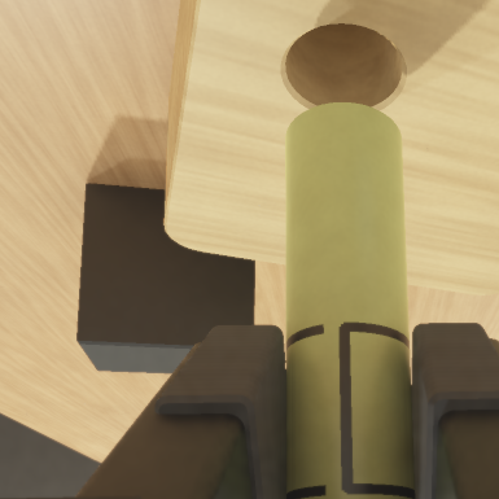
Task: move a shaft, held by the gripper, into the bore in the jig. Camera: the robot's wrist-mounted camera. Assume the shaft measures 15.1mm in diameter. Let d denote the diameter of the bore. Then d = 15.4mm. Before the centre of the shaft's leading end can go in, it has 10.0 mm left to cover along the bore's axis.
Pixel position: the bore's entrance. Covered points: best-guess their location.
(344, 75)
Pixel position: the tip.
(344, 143)
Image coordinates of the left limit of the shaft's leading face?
(285, 142)
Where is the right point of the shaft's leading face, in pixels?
(401, 144)
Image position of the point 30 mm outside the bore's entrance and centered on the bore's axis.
(347, 288)
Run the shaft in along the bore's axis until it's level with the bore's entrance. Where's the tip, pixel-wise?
(343, 75)
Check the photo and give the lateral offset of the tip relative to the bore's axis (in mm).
0.1 mm
